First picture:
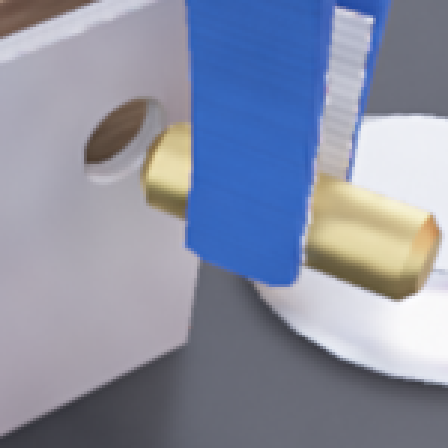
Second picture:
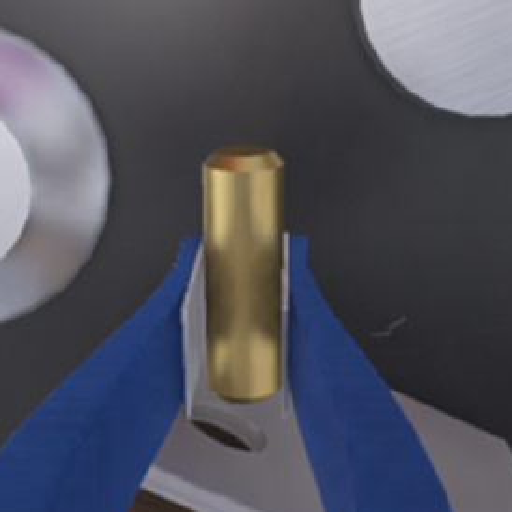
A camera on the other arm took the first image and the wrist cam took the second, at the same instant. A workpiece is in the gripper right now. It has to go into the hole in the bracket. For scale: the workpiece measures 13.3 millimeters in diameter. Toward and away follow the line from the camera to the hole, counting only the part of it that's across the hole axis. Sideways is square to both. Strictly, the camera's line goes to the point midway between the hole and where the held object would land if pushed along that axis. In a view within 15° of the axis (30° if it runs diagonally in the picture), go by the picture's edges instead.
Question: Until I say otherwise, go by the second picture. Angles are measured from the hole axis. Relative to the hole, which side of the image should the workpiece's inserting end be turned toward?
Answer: Left
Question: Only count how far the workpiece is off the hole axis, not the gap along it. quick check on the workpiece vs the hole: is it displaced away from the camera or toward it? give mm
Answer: toward the camera, 1.9 mm
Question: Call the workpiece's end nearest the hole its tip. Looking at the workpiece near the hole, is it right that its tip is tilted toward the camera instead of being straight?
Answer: No
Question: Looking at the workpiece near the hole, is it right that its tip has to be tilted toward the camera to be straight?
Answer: Yes
